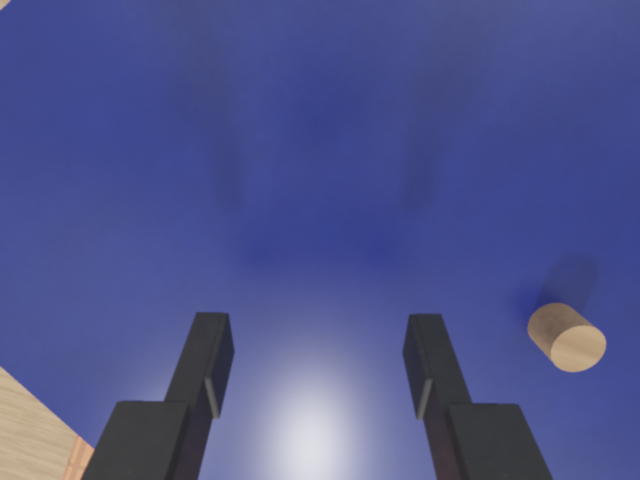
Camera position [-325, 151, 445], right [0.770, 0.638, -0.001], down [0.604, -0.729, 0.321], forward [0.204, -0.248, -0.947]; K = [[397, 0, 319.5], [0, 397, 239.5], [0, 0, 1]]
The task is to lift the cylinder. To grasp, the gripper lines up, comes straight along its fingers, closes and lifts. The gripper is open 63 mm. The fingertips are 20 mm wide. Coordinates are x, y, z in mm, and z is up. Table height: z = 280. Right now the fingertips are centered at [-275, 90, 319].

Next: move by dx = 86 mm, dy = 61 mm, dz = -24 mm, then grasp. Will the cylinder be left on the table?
No

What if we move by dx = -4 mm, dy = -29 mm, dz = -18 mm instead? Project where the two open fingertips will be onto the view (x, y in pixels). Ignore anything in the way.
[193, 349] and [342, 350]

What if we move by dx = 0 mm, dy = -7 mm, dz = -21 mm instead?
[233, 316] and [383, 317]

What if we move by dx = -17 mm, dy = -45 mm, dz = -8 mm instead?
[137, 374] and [293, 375]

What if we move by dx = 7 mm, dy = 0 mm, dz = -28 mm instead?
[259, 306] and [404, 307]

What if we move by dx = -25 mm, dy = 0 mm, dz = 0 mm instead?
[173, 291] and [352, 293]

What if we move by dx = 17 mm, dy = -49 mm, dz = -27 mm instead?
[214, 391] and [348, 392]

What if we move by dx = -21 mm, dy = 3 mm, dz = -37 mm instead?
[214, 255] and [358, 256]
